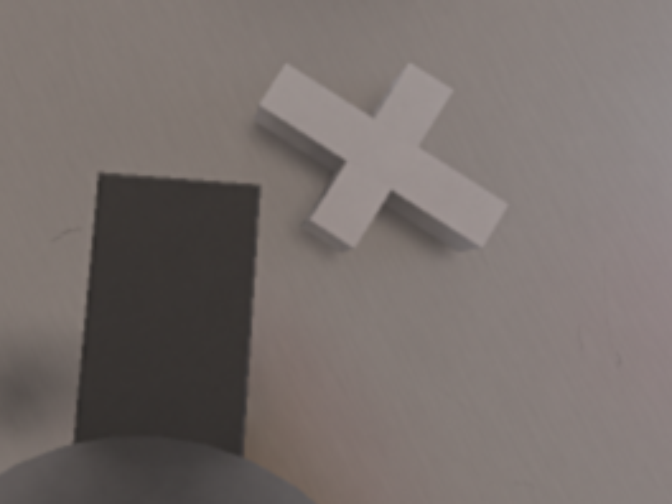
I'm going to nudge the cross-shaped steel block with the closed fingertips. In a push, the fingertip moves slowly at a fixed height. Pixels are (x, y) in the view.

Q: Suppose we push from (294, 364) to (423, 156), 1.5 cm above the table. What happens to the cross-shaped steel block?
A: It slides, and turns counterclockwise by about 35° (seen from above).
